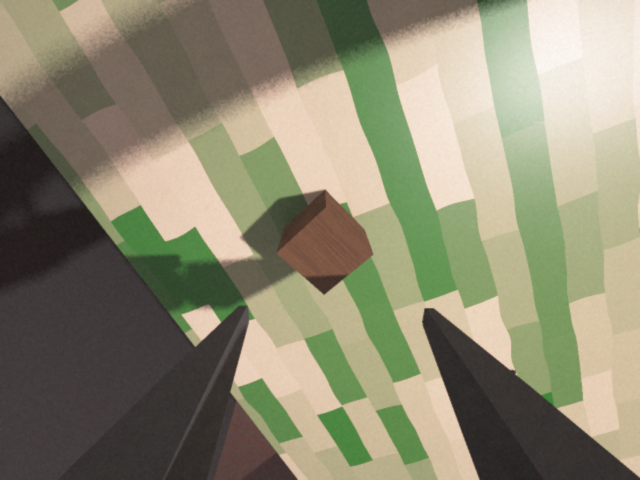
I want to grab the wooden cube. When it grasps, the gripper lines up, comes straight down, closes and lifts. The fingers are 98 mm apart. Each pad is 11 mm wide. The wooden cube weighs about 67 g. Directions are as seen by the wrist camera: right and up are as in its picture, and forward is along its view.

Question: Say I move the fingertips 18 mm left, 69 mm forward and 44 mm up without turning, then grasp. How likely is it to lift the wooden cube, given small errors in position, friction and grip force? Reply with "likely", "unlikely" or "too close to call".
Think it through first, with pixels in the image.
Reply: Open fingertips: (246, 235) and (370, 237)
Their height above the table: 19 mm
Way in: clear.
The fingers overlap it by 29 mm from their tips.
Width at the pads: 67 mm
Once gripped, the pads press on it head-on.
Weight: about 67 g
Center of mass: (324, 240), 2 mm horizontally from the middle of where it's gripped
The pads can hold that.
Answer: likely

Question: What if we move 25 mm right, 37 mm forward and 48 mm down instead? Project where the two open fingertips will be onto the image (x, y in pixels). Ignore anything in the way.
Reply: (297, 370) and (441, 372)

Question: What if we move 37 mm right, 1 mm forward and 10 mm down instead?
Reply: (314, 330) and (488, 332)

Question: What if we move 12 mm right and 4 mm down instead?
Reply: (269, 319) and (444, 322)

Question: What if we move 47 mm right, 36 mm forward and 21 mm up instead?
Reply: (330, 268) and (474, 270)
